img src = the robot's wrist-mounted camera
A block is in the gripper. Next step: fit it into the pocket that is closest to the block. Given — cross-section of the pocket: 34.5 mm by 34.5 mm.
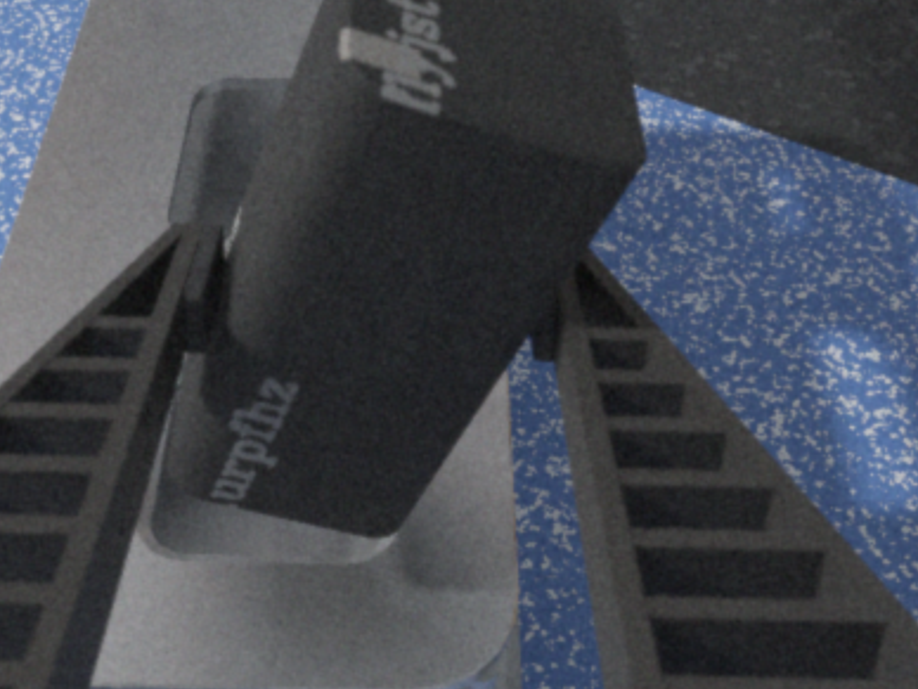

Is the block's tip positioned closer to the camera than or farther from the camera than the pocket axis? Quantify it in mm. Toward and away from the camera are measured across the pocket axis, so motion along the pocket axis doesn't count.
closer, 7.0 mm
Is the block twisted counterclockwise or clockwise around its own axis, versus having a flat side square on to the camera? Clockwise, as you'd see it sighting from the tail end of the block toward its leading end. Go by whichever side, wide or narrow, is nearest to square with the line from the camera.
counterclockwise
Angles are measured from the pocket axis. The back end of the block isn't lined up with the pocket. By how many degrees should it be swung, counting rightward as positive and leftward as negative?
-20°
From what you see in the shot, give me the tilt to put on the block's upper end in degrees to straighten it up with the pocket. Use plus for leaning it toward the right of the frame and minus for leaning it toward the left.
-20°
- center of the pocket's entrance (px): (275, 451)
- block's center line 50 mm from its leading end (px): (426, 166)
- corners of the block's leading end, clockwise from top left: (198, 310), (402, 364), (398, 544), (165, 491)
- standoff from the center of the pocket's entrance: 15.7 mm
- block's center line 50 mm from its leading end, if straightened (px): (274, 148)
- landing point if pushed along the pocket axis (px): (299, 487)
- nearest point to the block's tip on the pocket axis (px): (269, 385)
